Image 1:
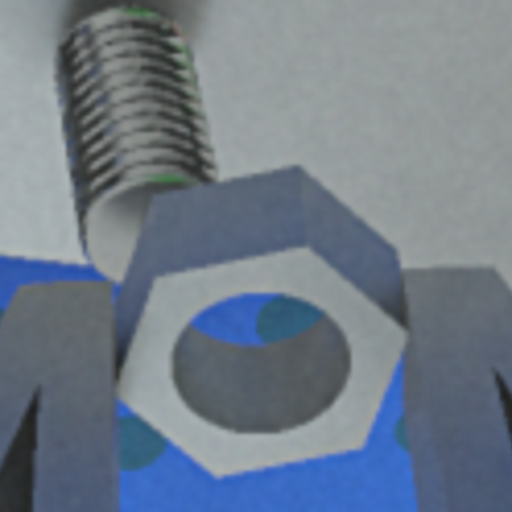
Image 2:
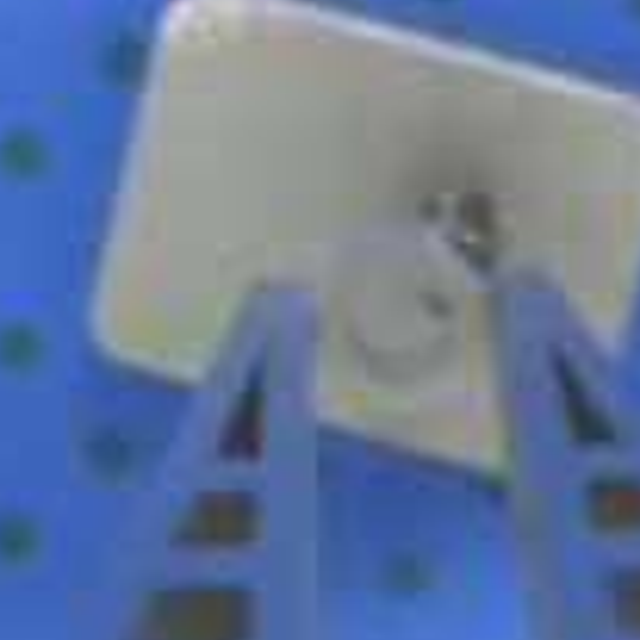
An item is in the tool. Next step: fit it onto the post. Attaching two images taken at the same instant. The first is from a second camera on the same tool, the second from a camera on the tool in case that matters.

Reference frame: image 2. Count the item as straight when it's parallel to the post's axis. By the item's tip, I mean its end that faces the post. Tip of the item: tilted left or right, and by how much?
Left by 7°
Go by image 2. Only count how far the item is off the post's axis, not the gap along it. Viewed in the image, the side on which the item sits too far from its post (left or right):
Left
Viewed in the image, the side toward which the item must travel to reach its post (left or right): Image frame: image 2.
Right
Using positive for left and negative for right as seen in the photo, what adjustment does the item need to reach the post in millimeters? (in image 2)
-4.3 mm
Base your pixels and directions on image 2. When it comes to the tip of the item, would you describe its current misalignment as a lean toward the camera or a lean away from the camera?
Toward
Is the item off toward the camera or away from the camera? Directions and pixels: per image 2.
away from the camera
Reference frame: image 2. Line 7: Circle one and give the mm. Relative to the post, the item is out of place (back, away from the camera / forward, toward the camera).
Back, away from the camera, 1.4 mm
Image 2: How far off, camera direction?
1.4 mm too far from the camera.
